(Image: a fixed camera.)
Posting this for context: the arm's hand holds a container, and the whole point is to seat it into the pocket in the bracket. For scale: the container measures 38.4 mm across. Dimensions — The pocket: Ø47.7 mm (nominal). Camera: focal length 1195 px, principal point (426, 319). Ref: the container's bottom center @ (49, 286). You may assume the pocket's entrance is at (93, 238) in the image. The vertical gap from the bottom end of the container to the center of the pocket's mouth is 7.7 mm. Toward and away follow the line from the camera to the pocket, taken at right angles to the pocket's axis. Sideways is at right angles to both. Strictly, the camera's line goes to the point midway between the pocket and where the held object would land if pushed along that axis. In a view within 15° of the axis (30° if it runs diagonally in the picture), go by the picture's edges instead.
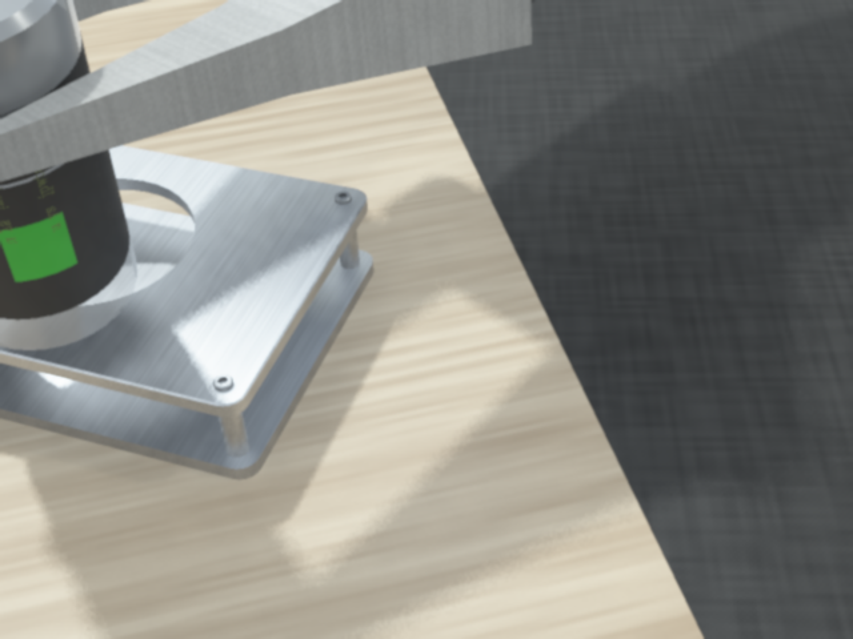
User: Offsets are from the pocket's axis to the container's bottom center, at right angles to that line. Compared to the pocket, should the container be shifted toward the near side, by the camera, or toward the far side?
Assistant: Toward the far side, 22.8 mm.

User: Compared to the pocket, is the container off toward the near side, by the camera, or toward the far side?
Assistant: Toward the near side, 22.8 mm.

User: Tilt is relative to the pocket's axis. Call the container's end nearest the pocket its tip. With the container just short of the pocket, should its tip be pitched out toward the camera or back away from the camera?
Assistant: Out toward the camera

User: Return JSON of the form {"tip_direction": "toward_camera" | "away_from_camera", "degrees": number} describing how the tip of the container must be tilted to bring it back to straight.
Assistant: {"tip_direction": "toward_camera", "degrees": 7.7}

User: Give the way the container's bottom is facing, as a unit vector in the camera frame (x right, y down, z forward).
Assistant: [-0.02, 0.64, 0.77]

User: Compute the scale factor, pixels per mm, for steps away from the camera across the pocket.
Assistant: 2.6

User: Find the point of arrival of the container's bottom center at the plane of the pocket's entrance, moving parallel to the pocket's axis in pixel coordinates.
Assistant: (57, 312)

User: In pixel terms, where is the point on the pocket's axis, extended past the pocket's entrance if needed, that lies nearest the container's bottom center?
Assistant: (86, 212)

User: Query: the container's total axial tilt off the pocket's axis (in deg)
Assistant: 7.7°
